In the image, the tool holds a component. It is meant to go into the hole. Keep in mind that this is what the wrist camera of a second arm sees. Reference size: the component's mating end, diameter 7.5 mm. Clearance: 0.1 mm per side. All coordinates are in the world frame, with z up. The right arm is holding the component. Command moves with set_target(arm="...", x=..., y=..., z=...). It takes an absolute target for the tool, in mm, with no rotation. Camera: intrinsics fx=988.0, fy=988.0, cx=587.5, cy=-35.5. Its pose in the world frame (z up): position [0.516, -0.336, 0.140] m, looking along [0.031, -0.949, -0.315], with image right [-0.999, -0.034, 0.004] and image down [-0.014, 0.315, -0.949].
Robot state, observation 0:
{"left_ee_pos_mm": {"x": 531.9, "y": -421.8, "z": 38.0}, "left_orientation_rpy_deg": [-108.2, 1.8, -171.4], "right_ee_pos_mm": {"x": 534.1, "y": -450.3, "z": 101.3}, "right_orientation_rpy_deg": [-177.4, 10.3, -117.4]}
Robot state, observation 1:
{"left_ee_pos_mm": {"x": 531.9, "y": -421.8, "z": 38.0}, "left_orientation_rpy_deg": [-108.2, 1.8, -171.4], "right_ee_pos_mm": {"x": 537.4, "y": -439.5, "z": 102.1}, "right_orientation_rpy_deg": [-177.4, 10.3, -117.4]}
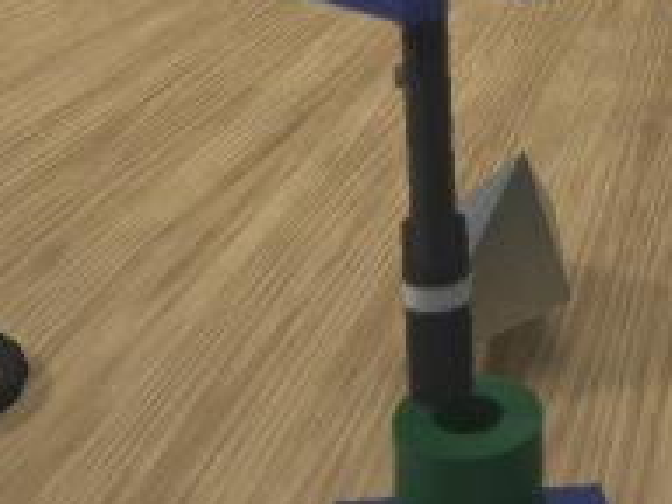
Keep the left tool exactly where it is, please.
set_target(arm="left", x=531.9, y=-421.8, z=38.0)

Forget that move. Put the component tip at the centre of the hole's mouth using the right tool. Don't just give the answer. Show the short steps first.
Now at {"x": 537.4, "y": -439.5, "z": 102.1}
Move by {"x": -3.6, "y": 3.5, "z": 0.0}
x: 537.4 - 3.6 = 533.8
y: -439.5 + 3.5 = -436.0
z: 102.1 + 0.0 = 102.1
Answer: set_target(arm="right", x=533.8, y=-436.0, z=102.1)

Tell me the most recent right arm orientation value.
[-177.4, 10.3, -117.4]

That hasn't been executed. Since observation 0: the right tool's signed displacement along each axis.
{"x": 3.3, "y": 10.8, "z": 0.8}
